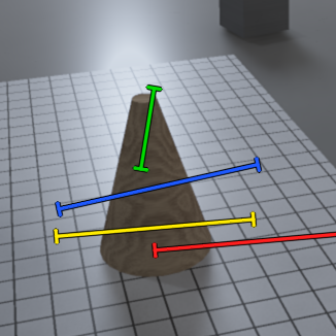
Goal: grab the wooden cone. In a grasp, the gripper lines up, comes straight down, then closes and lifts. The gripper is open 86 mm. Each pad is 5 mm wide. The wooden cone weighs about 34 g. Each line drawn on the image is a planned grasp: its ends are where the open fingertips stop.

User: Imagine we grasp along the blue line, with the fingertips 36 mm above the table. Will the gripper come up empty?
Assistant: Yes
